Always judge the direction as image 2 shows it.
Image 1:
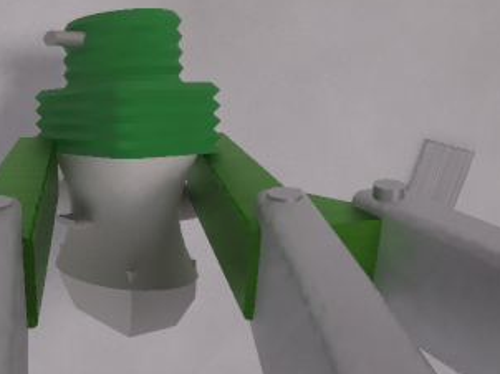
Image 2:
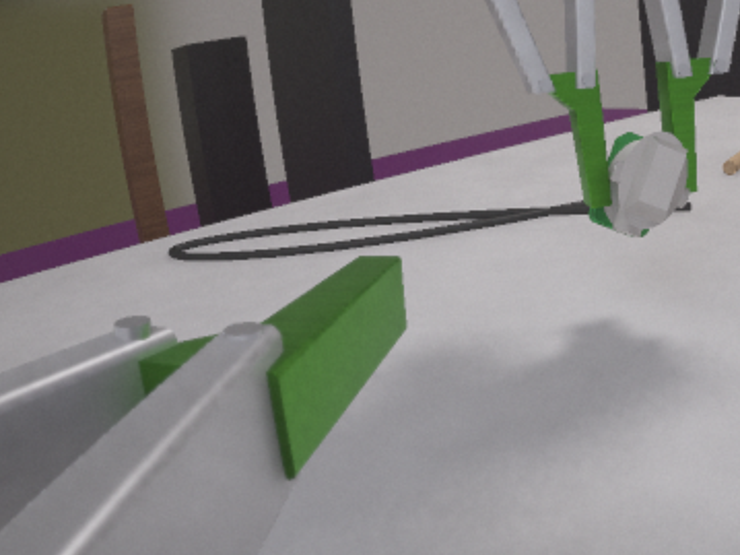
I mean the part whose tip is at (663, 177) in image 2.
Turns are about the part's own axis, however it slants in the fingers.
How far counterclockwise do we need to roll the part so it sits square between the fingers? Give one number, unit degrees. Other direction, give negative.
29
